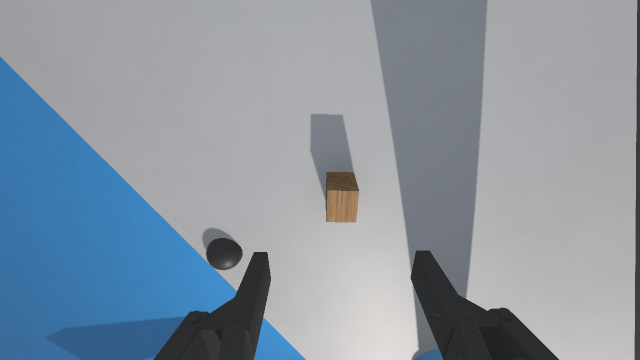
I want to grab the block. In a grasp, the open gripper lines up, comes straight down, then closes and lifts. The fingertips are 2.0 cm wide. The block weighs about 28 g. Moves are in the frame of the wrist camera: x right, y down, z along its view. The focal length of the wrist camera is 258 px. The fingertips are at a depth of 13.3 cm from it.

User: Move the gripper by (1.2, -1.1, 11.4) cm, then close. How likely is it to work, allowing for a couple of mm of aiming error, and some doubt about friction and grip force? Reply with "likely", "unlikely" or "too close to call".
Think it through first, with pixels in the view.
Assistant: Open fingertips: (304, 214) and (382, 213)
Their height above the table: 5.1 cm
Way in: clear.
Between the pads: nothing. They close 1.0 cm short of it.
Answer: unlikely

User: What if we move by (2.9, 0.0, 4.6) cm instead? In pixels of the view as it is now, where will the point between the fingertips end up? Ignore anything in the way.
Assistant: (377, 243)

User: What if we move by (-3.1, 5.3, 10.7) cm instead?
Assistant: (298, 284)

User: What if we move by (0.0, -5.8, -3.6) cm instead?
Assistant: (349, 144)

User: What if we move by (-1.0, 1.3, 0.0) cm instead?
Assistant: (320, 290)

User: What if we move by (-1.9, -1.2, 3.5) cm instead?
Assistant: (307, 229)

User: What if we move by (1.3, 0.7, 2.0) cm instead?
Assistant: (360, 265)

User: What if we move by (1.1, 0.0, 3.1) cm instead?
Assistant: (353, 249)
